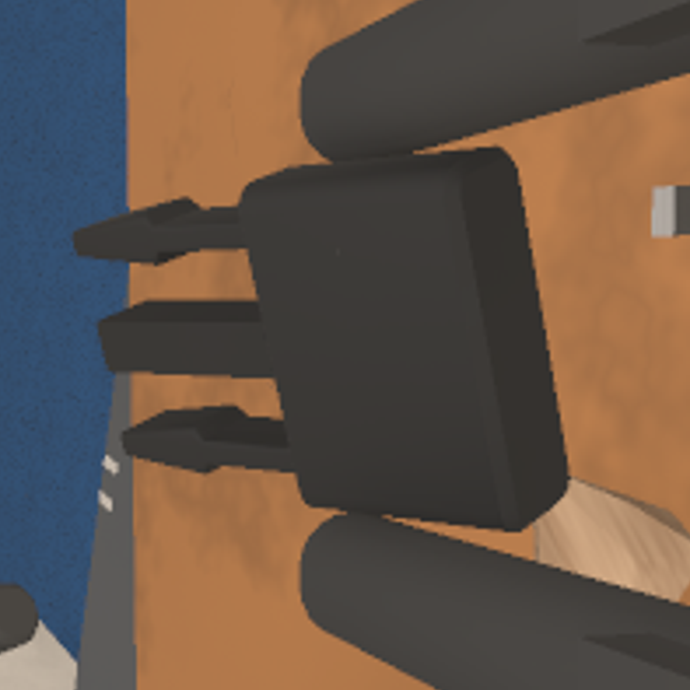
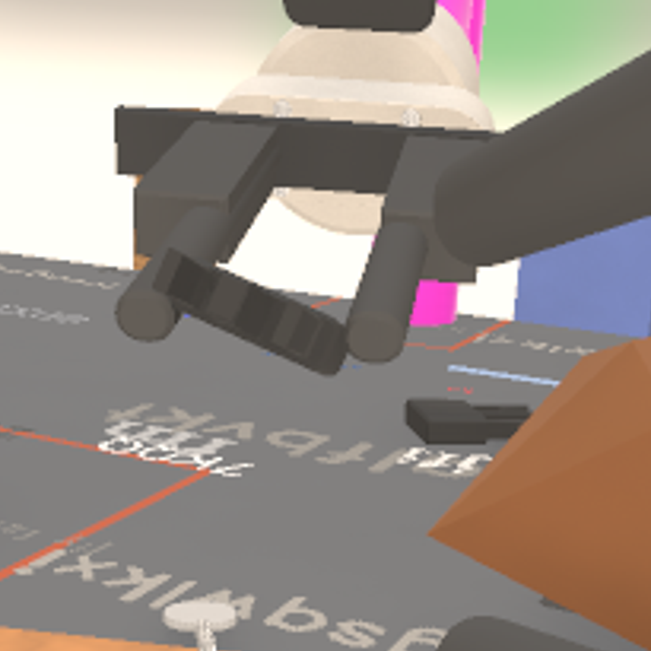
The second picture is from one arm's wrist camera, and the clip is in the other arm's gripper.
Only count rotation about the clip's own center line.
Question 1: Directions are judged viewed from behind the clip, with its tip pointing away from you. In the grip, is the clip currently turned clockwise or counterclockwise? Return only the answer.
Counterclockwise
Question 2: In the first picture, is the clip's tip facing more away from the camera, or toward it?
Away
